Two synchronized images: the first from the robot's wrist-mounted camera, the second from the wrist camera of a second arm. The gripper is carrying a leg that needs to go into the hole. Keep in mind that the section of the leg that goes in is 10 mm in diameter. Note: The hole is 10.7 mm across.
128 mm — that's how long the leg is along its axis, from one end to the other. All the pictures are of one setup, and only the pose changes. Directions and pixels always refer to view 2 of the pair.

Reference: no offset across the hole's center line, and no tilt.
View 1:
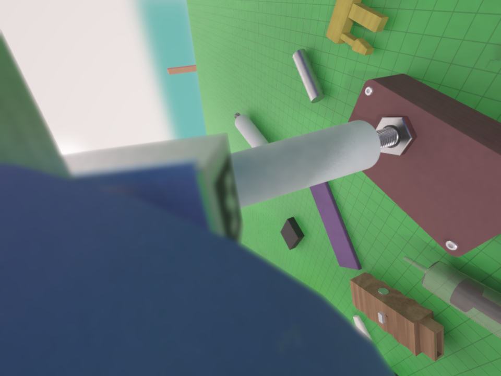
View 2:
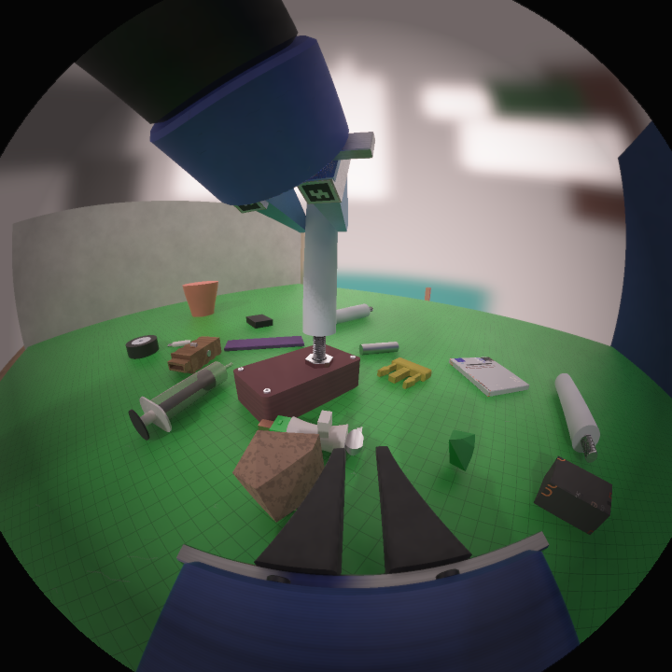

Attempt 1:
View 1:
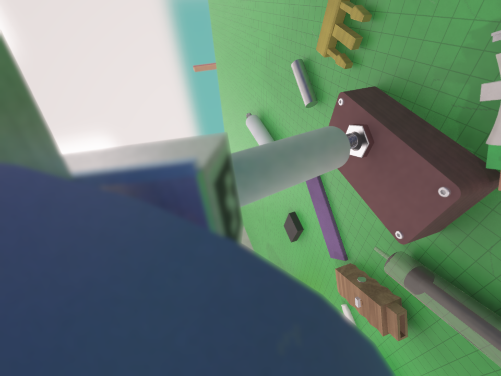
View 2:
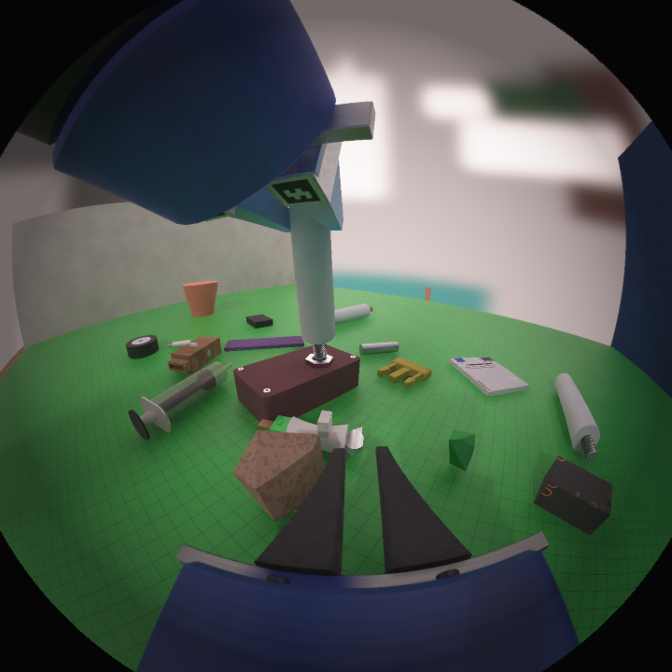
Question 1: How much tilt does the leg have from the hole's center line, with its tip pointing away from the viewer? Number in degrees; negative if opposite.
20.2
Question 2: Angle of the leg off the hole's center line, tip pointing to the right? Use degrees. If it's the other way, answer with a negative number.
4.2
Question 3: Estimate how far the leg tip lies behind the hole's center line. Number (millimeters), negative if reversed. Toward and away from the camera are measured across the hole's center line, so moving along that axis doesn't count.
1.2
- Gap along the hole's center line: 1.7 mm

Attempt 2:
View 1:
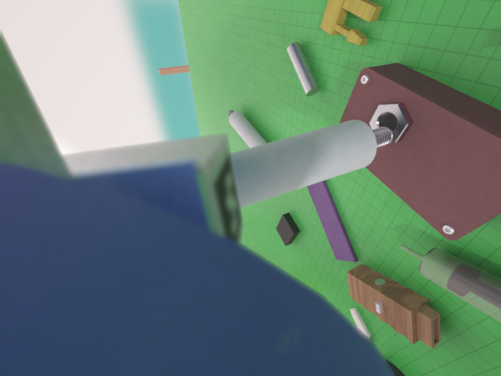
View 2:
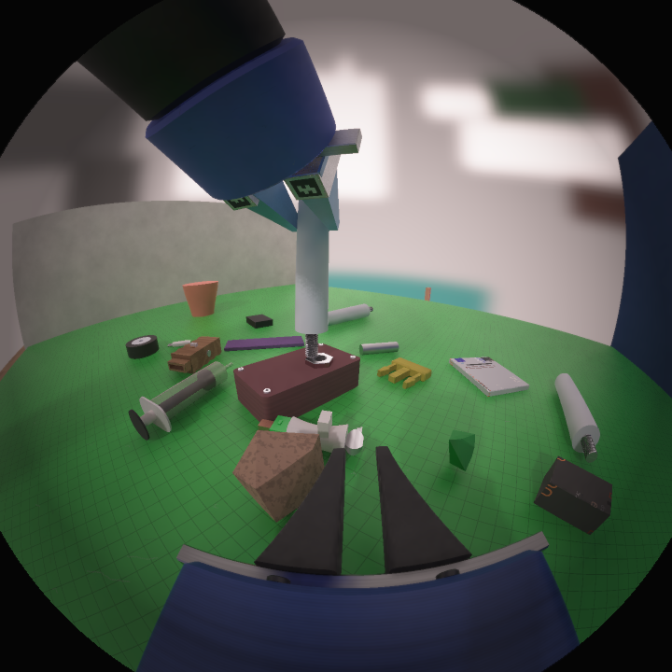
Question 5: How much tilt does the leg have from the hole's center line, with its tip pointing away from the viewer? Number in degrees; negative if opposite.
0.0
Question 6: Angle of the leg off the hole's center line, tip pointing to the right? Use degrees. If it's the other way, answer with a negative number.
0.0
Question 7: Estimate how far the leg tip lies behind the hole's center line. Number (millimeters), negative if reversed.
2.0
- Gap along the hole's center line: 1.0 mm

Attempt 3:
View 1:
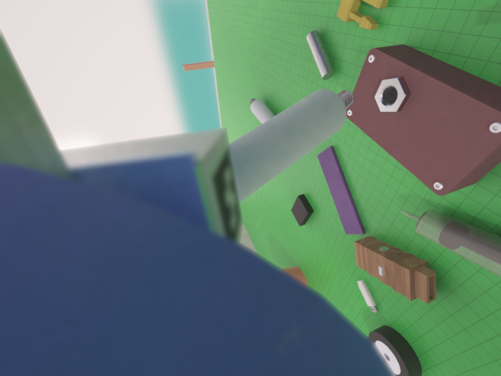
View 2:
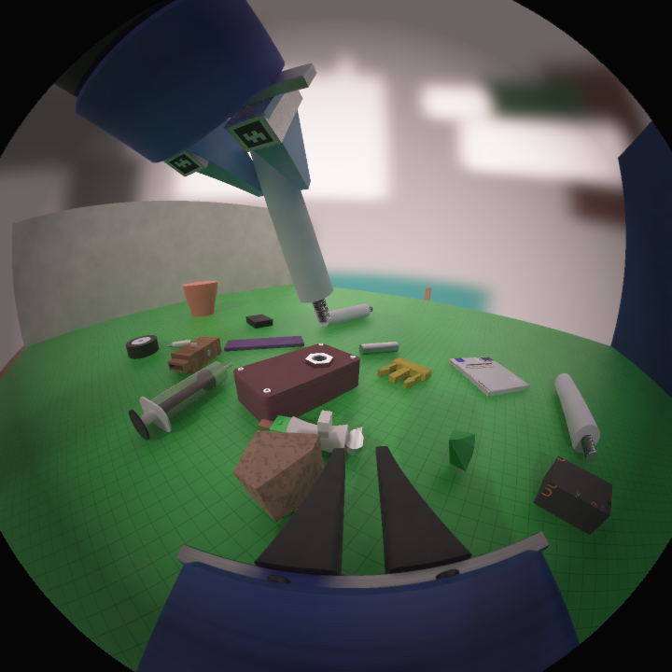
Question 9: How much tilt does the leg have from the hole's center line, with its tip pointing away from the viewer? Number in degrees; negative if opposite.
14.5
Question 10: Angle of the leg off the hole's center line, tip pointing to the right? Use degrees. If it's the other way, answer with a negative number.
17.6
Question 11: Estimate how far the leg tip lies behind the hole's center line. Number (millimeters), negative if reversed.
1.4
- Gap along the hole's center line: 29.6 mm

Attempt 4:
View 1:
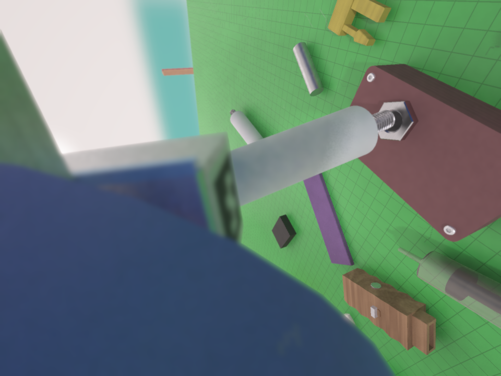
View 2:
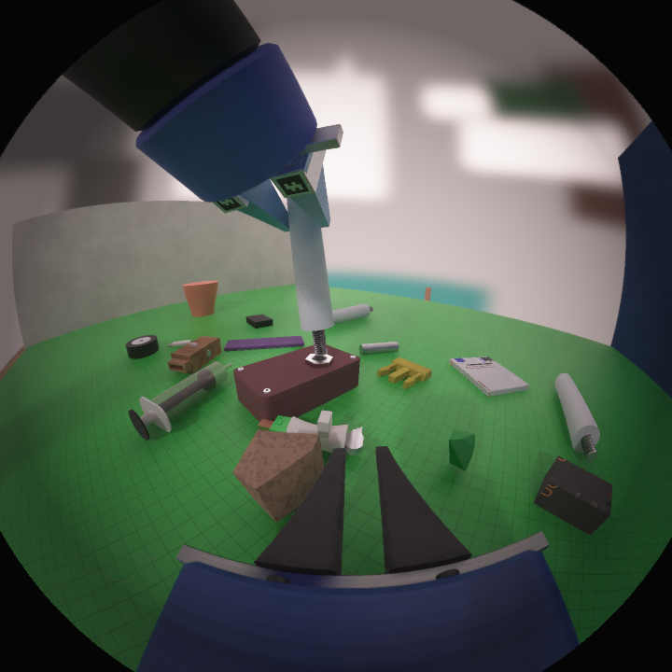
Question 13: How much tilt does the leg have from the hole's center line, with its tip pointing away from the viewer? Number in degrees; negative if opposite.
-3.1
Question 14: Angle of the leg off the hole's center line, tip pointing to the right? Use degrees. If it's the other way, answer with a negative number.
8.1
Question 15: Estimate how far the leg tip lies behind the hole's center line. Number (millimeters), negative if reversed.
-0.5
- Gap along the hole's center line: 3.7 mm
